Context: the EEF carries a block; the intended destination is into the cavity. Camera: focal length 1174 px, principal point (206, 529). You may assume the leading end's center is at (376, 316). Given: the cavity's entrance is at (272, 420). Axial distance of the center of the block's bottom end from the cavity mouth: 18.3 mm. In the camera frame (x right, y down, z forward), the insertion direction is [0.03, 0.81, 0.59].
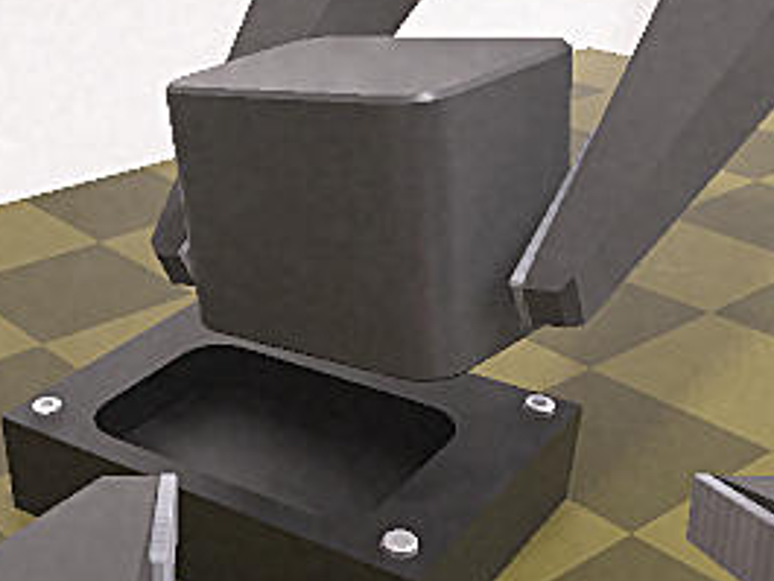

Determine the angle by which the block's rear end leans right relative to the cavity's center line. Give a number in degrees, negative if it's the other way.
-7
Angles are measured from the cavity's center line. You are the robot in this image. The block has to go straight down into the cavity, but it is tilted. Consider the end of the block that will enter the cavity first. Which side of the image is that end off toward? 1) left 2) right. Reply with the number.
2
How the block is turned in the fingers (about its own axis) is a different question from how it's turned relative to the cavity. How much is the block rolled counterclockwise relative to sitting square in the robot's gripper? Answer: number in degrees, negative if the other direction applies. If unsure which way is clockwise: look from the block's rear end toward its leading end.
-10
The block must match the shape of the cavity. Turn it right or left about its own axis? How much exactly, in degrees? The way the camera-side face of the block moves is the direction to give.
right, 10 degrees
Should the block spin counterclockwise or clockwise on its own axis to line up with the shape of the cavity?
counterclockwise
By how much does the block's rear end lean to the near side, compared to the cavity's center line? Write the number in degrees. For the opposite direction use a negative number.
-5
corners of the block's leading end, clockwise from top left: (191, 326), (330, 261), (579, 305), (438, 389)
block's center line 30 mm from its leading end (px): (361, 115)
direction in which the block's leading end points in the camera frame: [0.14, 0.85, 0.50]
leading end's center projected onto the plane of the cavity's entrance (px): (370, 418)
